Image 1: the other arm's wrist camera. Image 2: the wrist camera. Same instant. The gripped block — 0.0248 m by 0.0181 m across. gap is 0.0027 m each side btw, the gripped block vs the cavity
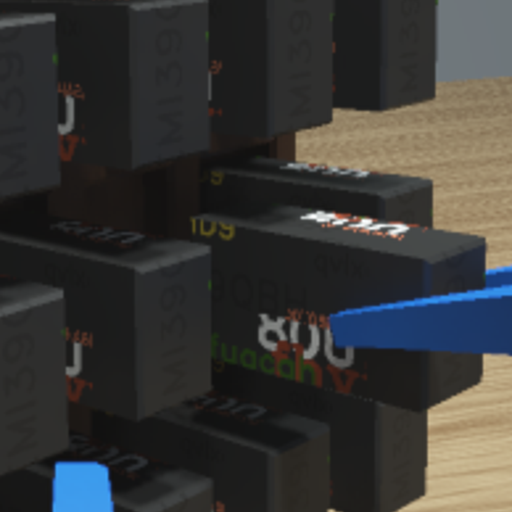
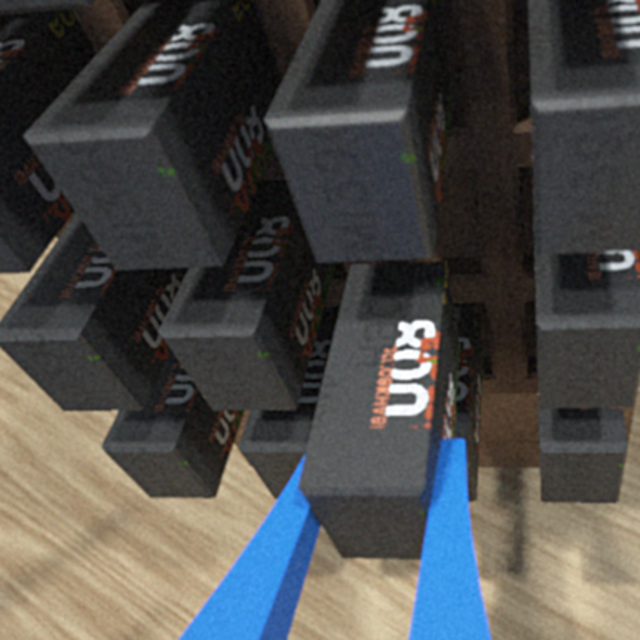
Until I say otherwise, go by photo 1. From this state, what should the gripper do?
It's lined up and straight, so slide it straight in.
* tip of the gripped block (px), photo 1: (219, 274)
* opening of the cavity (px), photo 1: (132, 253)
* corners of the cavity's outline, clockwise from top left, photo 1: (88, 187), (171, 167), (173, 314), (92, 342)
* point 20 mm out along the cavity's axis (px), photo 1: (214, 270)
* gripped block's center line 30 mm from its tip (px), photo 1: (364, 305)
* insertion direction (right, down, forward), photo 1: [-0.66, -0.12, 0.74]
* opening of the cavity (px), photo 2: (424, 231)
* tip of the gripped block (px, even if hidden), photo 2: (409, 304)
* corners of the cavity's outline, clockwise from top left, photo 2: (358, 178), (470, 172), (482, 277), (385, 280)
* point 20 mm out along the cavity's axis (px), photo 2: (414, 296)
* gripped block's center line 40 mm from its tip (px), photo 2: (382, 489)
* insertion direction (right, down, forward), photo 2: [0.07, -0.74, 0.67]
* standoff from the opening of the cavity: 0.0220 m
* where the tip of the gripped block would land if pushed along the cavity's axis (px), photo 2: (420, 232)
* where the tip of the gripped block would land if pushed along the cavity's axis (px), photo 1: (129, 255)
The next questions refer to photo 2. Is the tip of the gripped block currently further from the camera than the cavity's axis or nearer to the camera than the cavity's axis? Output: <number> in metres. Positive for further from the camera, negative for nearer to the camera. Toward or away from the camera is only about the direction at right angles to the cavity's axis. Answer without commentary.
0.0005
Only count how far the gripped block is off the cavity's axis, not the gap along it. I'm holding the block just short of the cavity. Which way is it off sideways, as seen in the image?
Left.
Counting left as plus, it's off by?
0.9 mm
